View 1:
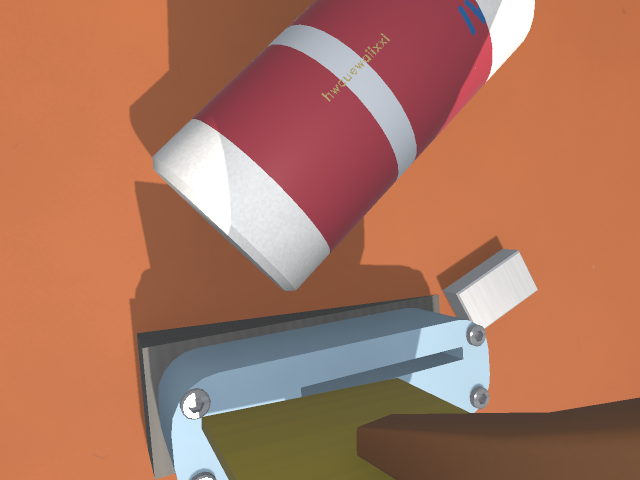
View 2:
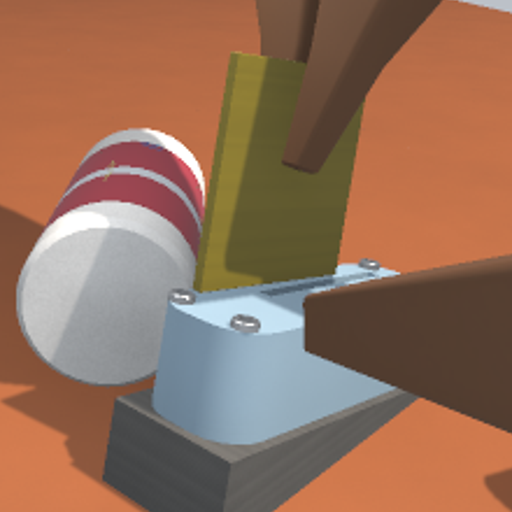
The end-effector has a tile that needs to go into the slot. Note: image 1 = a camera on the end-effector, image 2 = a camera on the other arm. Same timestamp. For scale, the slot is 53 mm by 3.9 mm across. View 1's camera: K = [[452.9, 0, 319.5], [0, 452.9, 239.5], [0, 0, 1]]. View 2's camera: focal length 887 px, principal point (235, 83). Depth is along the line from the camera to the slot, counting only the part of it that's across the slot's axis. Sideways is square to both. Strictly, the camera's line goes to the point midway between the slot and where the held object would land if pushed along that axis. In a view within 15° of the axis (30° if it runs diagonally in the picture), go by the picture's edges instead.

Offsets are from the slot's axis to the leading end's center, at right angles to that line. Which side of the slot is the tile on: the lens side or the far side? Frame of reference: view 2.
the lens side
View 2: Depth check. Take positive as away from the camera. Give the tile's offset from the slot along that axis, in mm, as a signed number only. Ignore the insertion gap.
-21.7
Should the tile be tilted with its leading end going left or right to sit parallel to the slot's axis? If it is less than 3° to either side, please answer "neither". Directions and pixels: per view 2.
neither
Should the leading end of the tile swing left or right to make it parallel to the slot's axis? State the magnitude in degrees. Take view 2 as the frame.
0.0°
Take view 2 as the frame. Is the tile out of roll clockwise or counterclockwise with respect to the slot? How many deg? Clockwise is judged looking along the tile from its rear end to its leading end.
3.3° clockwise
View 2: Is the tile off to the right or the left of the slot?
It's off to the left.
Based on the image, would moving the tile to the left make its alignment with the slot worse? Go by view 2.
Yes
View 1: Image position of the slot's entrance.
(389, 372)
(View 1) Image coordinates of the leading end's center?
(309, 400)
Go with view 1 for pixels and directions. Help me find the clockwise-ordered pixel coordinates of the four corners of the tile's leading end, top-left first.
(201, 416), (397, 377), (397, 387), (201, 428)
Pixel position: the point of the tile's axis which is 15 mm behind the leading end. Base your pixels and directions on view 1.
(339, 423)
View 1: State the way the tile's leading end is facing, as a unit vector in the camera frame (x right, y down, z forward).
[-0.44, -0.01, 0.90]
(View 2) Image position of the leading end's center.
(269, 281)
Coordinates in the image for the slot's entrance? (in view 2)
(323, 282)
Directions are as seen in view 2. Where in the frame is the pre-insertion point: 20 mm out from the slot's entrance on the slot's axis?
(335, 211)
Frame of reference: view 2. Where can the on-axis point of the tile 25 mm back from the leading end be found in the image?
(285, 183)
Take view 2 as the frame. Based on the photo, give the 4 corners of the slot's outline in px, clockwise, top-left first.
(258, 291), (368, 271), (379, 275), (270, 296)
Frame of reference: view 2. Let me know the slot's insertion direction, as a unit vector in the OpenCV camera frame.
[-0.16, 0.99, 0.04]
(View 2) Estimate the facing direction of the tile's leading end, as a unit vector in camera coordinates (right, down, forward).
[-0.16, 0.99, 0.04]
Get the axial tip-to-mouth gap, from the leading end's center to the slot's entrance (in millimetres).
3.2
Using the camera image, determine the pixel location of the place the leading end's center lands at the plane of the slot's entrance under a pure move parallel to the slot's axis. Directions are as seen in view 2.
(267, 294)
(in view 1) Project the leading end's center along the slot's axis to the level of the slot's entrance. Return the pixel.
(304, 396)
